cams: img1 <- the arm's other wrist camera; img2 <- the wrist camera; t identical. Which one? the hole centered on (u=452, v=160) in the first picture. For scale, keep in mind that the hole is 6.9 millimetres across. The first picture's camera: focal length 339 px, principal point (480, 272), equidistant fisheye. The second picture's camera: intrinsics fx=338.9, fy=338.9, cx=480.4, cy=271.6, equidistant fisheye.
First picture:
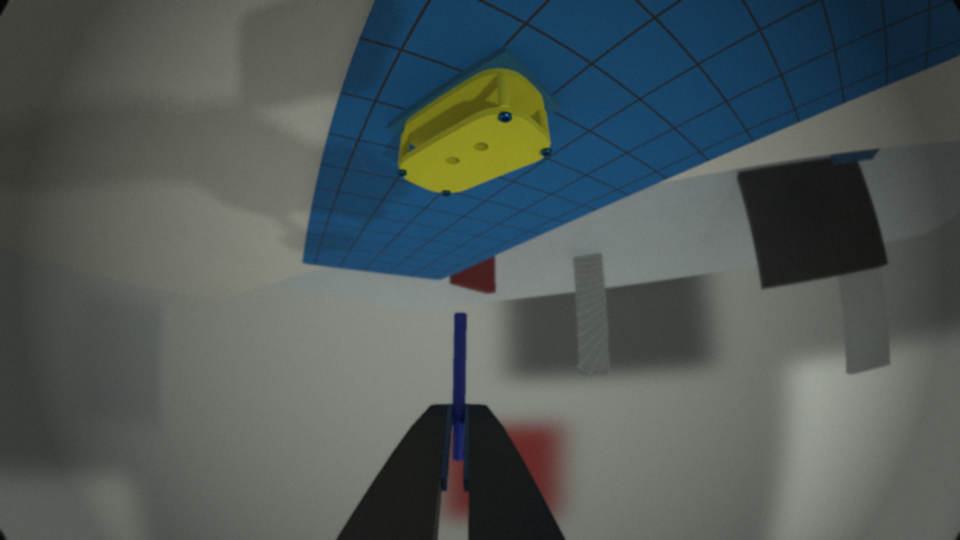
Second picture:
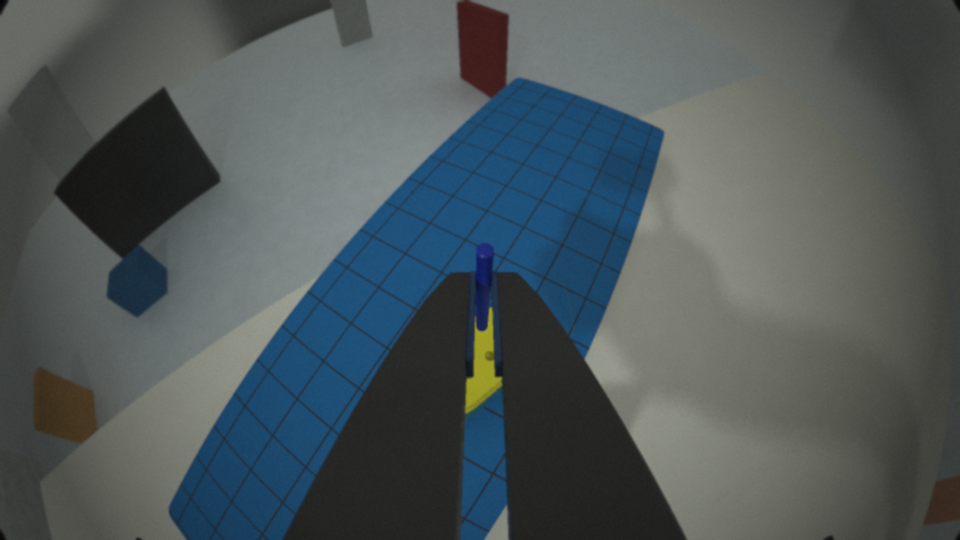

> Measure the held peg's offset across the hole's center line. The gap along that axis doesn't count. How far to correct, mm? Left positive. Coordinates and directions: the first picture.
4.4 mm

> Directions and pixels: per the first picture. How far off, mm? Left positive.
-4.4 mm

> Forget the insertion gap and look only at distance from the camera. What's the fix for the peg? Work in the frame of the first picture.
Move it away from the camera.
